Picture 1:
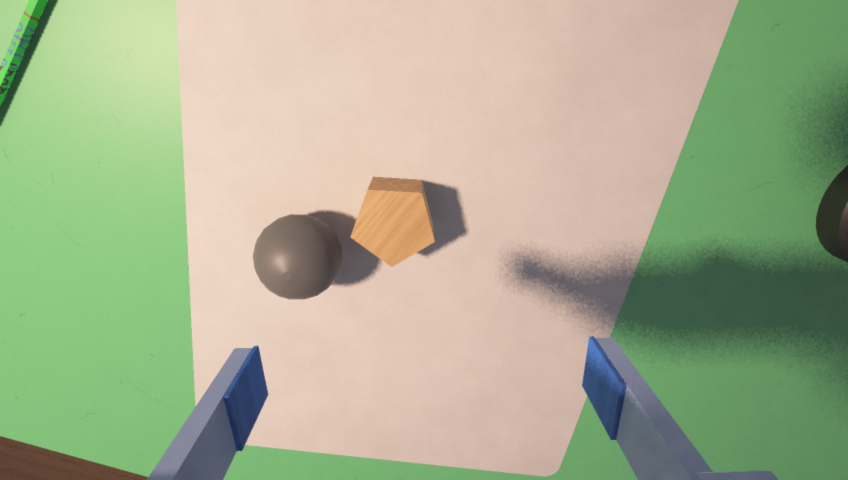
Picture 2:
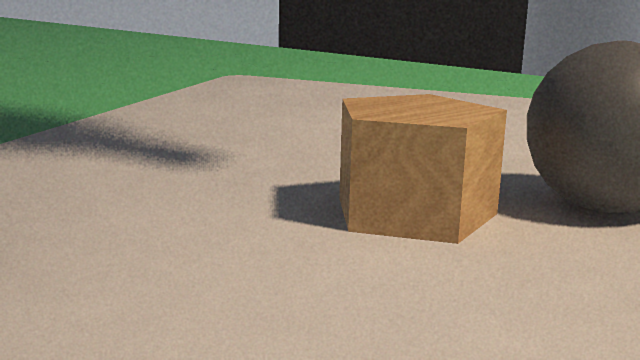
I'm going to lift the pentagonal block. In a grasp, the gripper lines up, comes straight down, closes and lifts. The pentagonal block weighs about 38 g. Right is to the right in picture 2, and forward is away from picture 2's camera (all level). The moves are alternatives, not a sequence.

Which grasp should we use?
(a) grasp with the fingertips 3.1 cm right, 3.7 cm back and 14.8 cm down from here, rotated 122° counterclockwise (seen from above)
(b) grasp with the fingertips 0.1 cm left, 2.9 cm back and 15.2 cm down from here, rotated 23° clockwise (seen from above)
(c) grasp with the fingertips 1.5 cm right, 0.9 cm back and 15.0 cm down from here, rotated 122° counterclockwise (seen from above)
(c)

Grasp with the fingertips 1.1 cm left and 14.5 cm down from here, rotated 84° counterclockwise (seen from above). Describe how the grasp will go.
A finger catches its edge, and pushes it aside.

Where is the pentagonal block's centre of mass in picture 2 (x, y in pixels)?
(415, 162)
